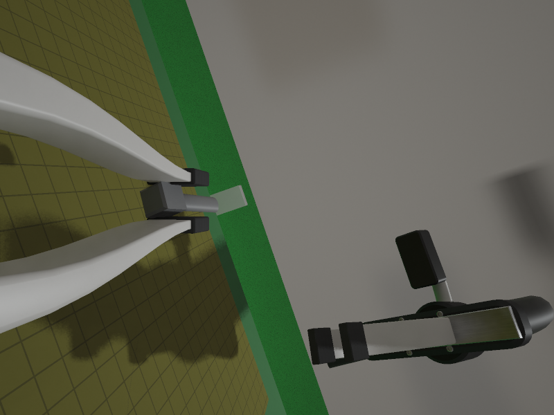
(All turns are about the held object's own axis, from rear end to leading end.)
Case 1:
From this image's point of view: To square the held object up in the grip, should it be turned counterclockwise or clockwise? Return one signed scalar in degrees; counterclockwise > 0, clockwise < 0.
-19
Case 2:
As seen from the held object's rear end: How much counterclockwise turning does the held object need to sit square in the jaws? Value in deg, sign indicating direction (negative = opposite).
-19
